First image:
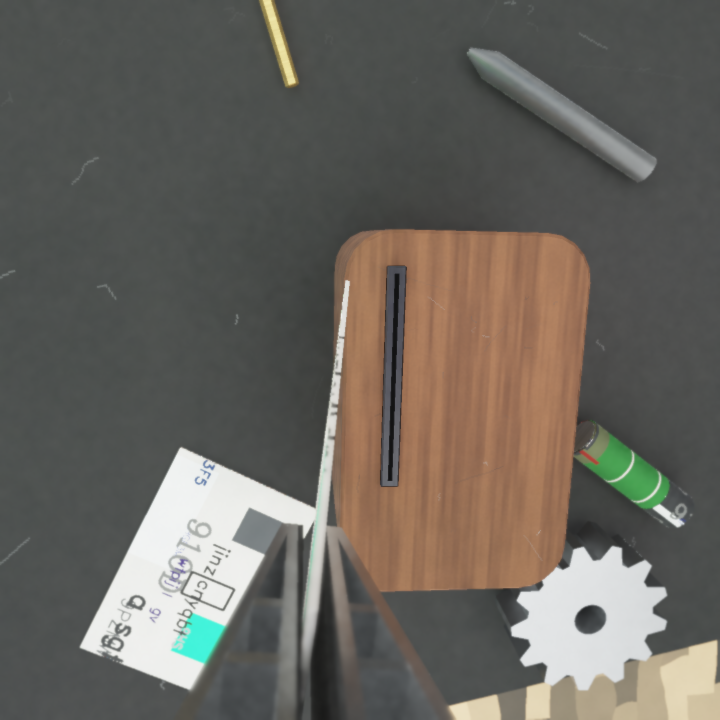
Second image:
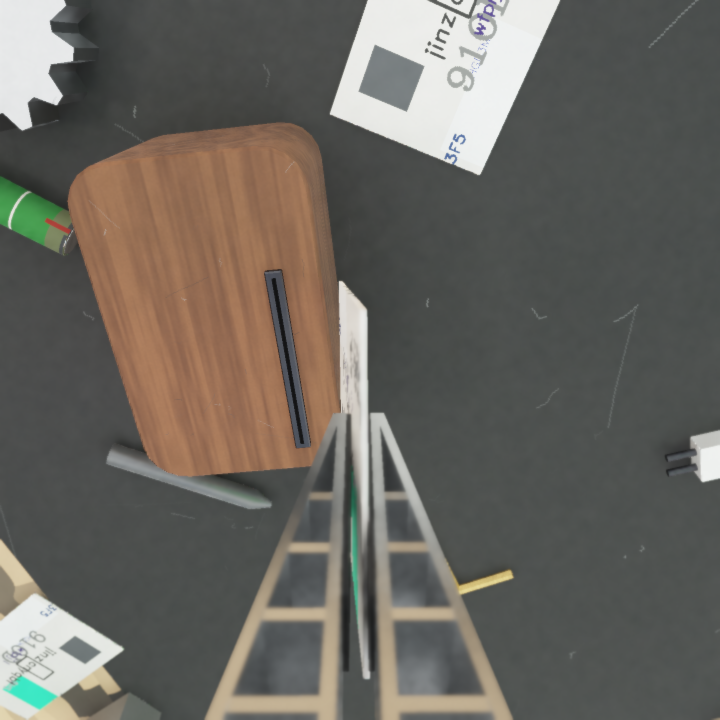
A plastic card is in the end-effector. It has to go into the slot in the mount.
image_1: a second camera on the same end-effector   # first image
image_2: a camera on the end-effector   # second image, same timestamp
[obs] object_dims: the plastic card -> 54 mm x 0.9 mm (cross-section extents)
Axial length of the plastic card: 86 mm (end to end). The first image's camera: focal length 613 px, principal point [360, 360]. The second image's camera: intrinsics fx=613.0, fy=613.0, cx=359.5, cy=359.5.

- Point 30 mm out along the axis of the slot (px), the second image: [276, 423]
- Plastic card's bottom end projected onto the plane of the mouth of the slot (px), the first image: [332, 377]
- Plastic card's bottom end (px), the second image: [342, 379]
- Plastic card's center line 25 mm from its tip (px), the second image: [345, 400]
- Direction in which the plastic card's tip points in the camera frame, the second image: [-0.07, -0.17, 0.98]
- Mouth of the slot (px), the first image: [393, 380]
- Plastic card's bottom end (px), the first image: [333, 386]
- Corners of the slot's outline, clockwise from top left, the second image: [271, 282], [276, 281], [303, 440], [299, 441]
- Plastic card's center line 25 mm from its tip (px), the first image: [326, 449]
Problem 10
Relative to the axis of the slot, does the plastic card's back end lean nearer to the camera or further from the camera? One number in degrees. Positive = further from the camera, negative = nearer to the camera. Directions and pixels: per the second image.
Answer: -18
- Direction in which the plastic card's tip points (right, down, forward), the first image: [0.02, -0.47, 0.88]
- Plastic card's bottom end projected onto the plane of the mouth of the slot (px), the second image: [342, 364]
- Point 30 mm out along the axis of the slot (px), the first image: [413, 415]
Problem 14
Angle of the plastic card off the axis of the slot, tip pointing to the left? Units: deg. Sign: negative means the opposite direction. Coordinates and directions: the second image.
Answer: 1
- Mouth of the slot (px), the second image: [288, 366]
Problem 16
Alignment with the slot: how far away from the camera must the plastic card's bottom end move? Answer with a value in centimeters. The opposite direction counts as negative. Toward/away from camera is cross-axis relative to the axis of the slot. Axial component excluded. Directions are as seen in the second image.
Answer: 0.31
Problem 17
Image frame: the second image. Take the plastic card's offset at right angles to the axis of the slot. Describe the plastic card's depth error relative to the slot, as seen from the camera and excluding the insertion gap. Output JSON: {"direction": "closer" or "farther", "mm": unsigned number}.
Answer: {"direction": "closer", "mm": 3.1}
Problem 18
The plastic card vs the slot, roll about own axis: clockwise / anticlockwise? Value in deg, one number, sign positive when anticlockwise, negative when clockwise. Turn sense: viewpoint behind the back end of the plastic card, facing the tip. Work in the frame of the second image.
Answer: -6
